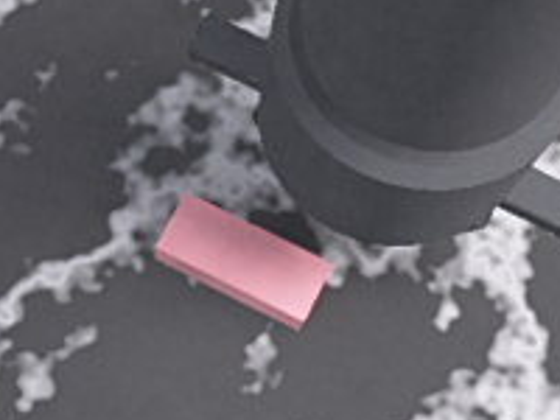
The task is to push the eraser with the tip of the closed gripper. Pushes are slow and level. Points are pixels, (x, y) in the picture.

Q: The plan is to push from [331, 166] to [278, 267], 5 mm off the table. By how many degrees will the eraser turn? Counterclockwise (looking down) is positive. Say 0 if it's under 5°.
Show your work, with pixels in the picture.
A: In the picture, it goes mostly down.
The center of mass is at [242, 261].
The push's line passes right of the center of mass.
Pushing down, right of the center of mass, turns it clockwise.
Answer: -15
